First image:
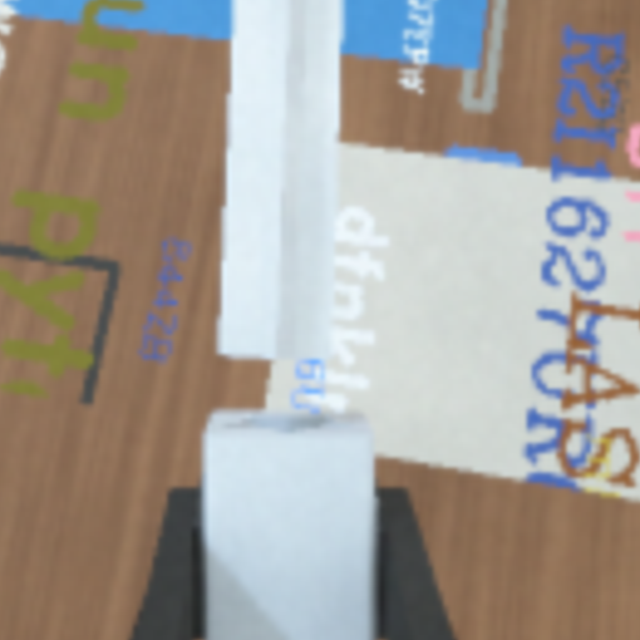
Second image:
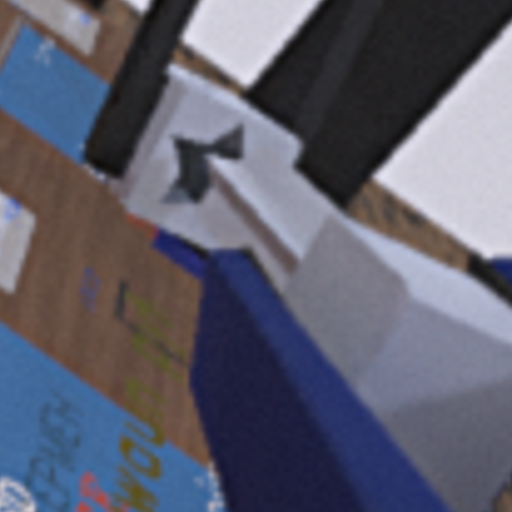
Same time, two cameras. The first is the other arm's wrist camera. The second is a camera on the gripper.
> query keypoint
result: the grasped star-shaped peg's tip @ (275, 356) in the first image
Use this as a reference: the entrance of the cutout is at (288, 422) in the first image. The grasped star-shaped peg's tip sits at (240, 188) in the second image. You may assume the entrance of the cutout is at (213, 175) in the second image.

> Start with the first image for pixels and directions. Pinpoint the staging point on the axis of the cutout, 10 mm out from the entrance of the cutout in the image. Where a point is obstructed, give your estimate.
(288, 340)
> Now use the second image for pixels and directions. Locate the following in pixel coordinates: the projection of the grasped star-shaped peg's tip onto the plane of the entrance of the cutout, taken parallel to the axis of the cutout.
(225, 175)
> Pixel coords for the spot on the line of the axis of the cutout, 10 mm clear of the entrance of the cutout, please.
(230, 192)
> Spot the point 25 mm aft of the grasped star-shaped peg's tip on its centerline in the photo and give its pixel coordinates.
(283, 236)
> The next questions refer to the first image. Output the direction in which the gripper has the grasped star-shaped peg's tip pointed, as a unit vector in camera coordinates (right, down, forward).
[-0.04, 0.98, -0.19]
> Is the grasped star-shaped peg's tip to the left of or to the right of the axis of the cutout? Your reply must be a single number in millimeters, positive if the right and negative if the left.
-1.7
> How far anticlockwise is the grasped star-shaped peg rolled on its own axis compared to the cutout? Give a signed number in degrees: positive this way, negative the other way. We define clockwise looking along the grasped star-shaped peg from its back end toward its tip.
0
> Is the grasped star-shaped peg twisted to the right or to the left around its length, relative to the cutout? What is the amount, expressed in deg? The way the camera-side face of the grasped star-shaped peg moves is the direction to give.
0°
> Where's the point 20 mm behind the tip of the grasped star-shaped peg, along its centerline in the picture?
(280, 196)
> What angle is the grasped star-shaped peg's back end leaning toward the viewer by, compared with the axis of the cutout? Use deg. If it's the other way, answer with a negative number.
-1
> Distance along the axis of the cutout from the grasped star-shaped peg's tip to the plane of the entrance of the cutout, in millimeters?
8.2 mm
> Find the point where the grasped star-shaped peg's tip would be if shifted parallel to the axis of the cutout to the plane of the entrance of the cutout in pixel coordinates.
(275, 423)
